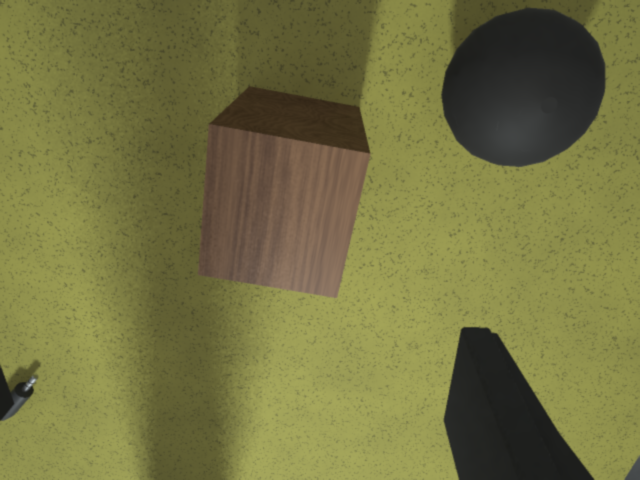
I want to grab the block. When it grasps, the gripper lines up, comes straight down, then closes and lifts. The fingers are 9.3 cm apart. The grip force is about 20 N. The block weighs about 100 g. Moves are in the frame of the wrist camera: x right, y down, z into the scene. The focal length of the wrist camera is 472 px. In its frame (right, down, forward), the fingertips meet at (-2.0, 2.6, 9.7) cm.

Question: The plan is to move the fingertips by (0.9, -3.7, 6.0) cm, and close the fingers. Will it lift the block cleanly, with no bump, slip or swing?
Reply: Yes.
